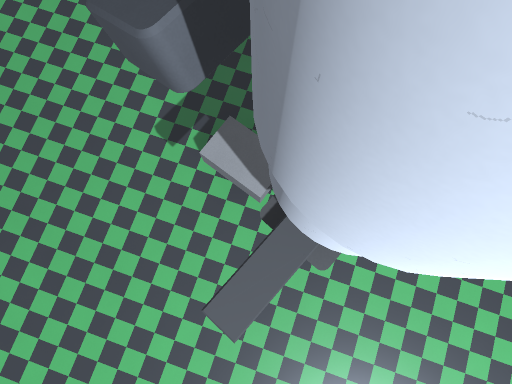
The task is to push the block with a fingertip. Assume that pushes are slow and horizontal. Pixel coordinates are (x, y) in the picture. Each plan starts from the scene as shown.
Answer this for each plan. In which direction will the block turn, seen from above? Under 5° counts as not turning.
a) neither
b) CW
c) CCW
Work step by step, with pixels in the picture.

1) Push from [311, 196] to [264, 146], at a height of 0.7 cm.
Center of mass: [245, 160]
Looking along the push, its line passes 1.6 cm right of the center of mass.
Pushing on the right turns it counterclockwise.
Answer: c

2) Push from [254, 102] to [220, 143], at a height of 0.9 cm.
Center of mass: [245, 160]
Looking along the push, its line passes 2.0 cm right of the center of mass.
Pushing on the right turns it counterclockwise.
Answer: c

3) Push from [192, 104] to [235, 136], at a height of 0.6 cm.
Center of mass: [245, 160]
Looking along the push, its line passes 1.0 cm left of the center of mass.
Pushing on the left turns it clockwise.
Answer: b

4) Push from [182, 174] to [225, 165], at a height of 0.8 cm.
Center of mass: [245, 160]
The line of the push goes through the center of mass.
The fingertip meets that side 40° from head-on, so it slides along it, and the force ends up left of the center of mass.
That turns it clockwise.
Answer: b

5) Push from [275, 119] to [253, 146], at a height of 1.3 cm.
Center of mass: [245, 160]
The line of the push goes through the center of mass.
That leaves almost no lever to turn it.
Answer: a
